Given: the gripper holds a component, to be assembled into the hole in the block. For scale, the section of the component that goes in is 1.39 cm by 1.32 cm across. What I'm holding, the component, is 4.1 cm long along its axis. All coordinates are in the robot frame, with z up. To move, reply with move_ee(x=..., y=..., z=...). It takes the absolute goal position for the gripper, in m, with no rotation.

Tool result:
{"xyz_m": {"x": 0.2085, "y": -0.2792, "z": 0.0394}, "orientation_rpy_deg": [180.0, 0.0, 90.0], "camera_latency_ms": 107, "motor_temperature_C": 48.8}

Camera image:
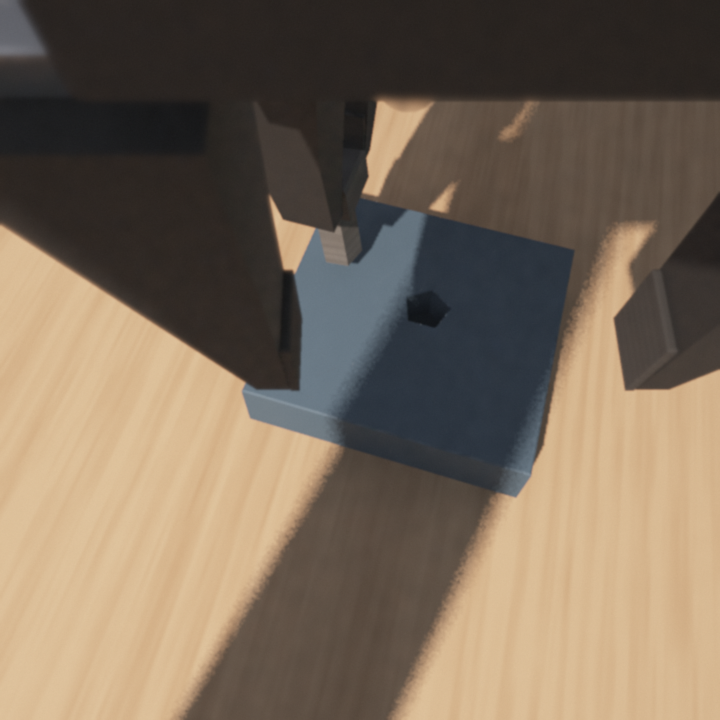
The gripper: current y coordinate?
-0.2792 m

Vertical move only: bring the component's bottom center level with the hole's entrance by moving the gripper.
move_ee(x=0.2085, y=-0.2792, z=0.0333)
